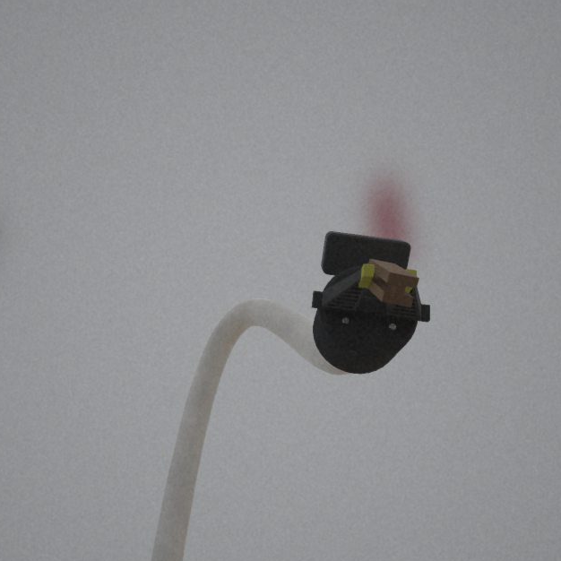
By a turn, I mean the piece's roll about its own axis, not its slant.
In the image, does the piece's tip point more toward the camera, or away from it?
toward
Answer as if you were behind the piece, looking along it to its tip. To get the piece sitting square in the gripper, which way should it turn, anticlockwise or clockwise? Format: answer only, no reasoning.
clockwise
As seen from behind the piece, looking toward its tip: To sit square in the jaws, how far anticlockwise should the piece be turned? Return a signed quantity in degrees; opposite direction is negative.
-5.3
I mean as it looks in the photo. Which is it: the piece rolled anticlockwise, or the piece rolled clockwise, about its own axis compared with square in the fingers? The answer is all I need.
clockwise
